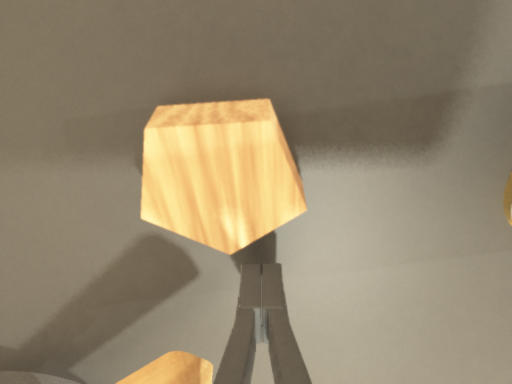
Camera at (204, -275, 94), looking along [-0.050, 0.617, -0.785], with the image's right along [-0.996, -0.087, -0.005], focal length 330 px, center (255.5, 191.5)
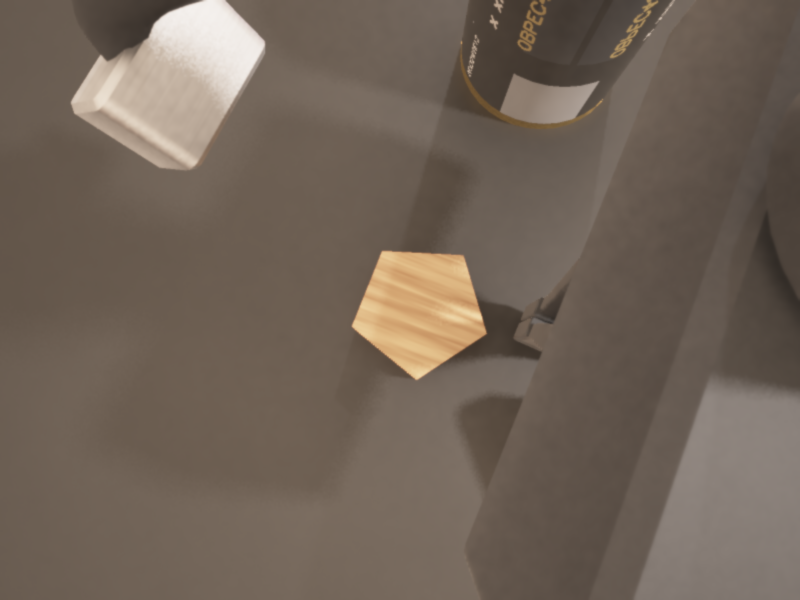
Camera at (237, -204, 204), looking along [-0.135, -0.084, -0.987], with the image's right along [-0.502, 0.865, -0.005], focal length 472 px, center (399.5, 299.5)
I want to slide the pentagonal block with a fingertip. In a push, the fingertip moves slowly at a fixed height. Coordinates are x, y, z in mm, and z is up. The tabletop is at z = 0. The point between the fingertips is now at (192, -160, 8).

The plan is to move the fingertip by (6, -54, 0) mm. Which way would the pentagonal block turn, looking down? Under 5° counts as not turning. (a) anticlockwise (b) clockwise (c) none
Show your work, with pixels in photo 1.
The push goes from (261, 282) to (258, 176).
In photo 1, it goes mostly up.
The center of mass is at (221, 179).
The push's line passes right of the center of mass.
Pushing up, right of the center of mass, turns it counterclockwise.
Answer: a

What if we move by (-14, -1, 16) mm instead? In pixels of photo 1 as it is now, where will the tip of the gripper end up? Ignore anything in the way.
(297, 318)

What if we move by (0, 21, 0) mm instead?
(257, 310)

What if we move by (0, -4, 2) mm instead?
(262, 279)
